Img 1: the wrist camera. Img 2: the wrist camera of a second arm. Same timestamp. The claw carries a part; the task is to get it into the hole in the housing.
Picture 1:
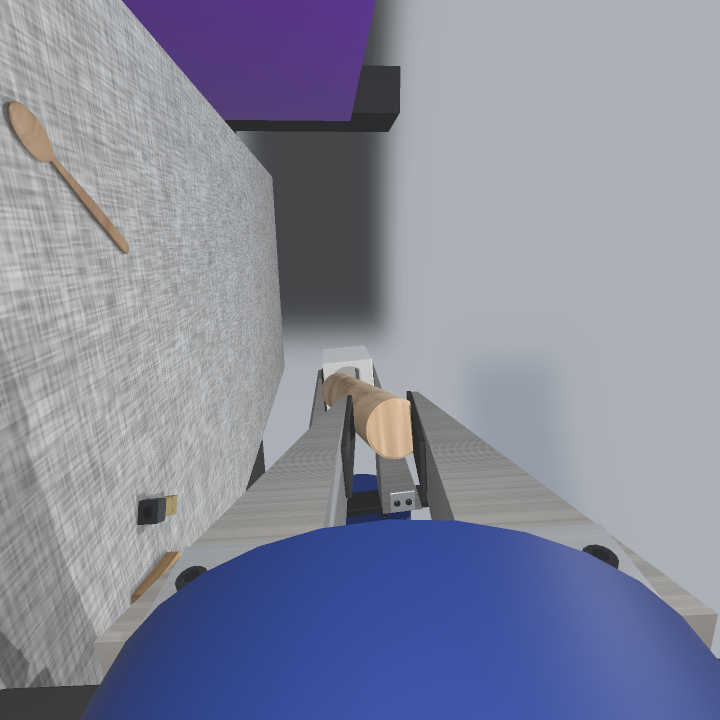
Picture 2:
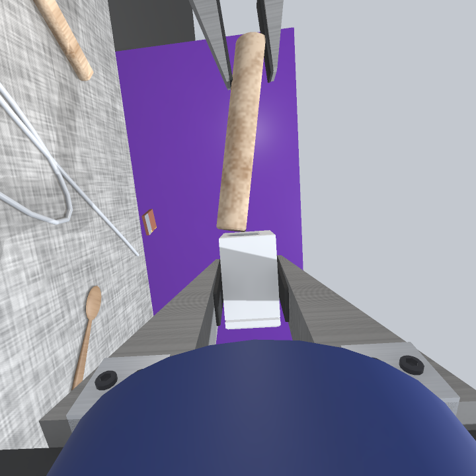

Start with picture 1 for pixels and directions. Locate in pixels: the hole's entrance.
(349, 385)

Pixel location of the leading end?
(338, 390)

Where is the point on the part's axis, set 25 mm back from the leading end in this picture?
(348, 396)

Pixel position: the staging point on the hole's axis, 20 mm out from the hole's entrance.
(351, 395)

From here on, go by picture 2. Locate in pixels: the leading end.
(235, 230)

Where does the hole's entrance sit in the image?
(246, 233)

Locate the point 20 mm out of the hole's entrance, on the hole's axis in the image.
(244, 197)

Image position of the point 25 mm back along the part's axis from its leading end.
(239, 184)

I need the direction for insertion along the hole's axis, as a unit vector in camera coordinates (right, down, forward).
[0.07, 0.99, 0.10]

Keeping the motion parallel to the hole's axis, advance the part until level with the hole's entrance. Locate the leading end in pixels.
(235, 234)

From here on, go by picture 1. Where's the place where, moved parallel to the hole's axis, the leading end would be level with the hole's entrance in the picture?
(338, 389)

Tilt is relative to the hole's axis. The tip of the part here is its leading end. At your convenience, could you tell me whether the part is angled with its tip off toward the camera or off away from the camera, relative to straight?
Away

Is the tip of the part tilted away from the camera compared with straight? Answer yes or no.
yes

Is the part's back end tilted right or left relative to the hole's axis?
Right

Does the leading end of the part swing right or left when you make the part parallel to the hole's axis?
Right

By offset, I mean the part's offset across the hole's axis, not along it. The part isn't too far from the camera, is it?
Yes, it is.

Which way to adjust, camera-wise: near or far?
Near.

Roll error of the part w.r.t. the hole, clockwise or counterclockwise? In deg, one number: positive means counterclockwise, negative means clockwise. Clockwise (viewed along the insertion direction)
0

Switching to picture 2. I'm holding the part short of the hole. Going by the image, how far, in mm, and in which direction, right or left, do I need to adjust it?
6 mm, right
